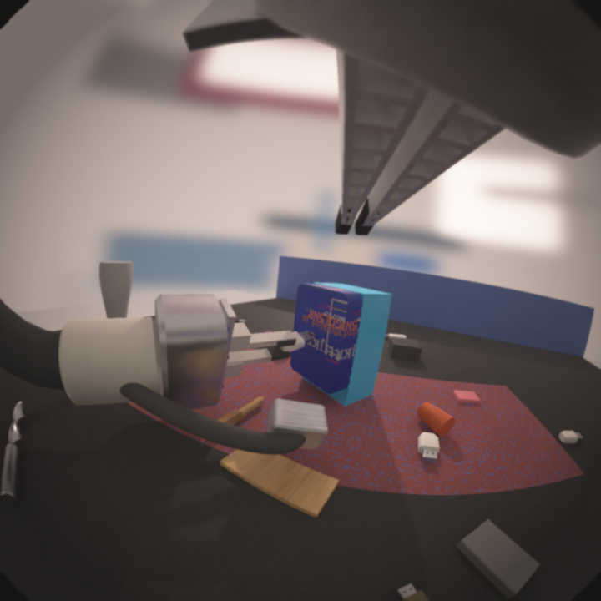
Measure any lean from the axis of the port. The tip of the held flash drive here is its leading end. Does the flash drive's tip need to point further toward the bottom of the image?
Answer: Yes
